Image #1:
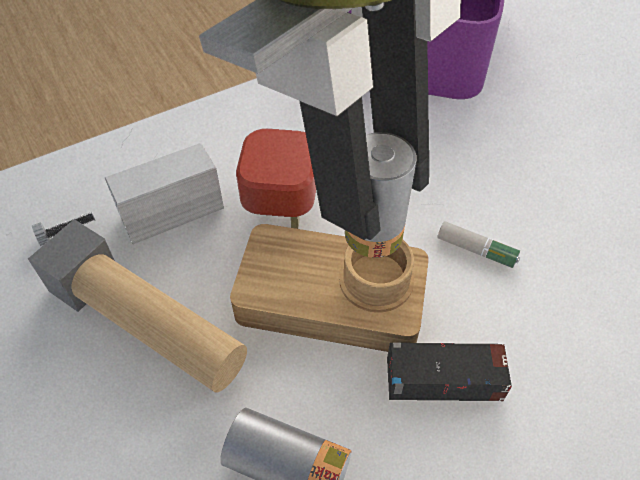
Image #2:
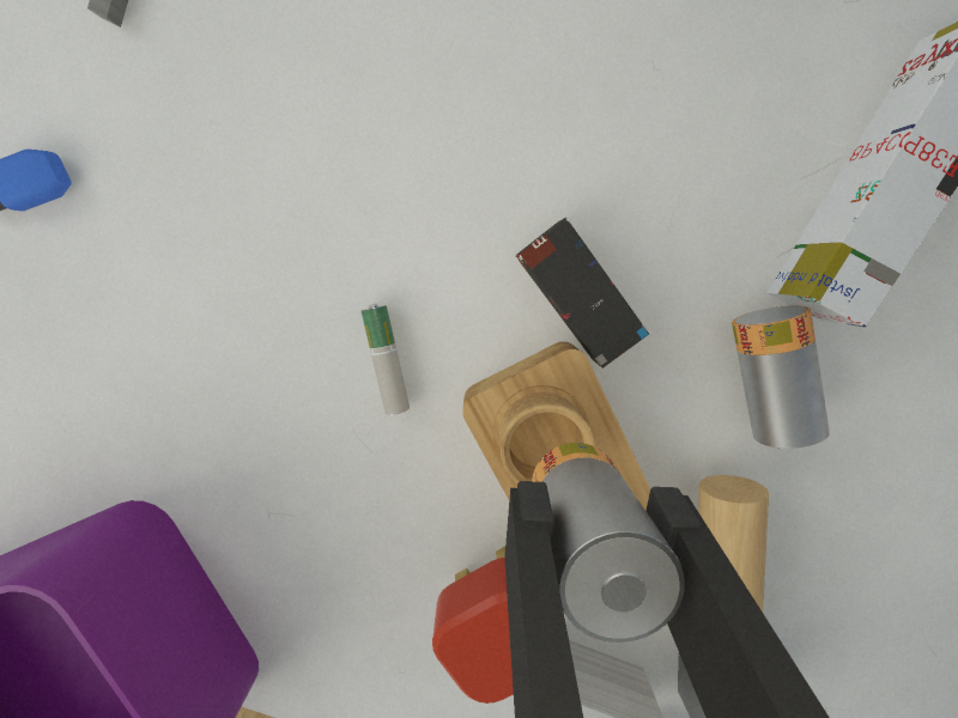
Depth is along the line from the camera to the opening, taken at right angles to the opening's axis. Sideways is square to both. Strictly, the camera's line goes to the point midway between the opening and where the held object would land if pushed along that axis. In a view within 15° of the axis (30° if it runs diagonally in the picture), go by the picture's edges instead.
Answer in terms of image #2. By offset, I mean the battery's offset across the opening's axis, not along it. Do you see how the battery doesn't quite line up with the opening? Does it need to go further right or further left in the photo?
It needs to go further left.
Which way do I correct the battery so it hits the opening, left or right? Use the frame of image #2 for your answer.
left
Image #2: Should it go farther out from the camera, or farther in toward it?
Farther in toward the camera, 3.3 mm.
